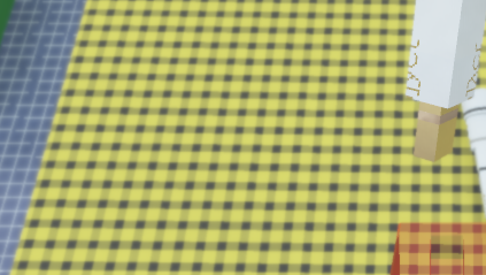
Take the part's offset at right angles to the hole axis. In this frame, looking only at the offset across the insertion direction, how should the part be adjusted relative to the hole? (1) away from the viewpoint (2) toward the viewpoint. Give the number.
2
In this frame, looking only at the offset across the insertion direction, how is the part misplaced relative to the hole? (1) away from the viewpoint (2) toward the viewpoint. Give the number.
1
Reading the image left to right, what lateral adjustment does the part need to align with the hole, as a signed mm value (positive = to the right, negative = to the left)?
+2.1 mm
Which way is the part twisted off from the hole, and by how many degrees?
Clockwise, 27°
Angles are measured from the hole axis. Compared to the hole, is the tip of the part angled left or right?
Left.
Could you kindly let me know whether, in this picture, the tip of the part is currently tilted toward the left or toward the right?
The tip is tilted toward the left.
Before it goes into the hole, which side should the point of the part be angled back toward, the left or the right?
It should be angled back toward the right.
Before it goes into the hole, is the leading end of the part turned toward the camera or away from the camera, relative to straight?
away
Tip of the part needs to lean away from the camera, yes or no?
No
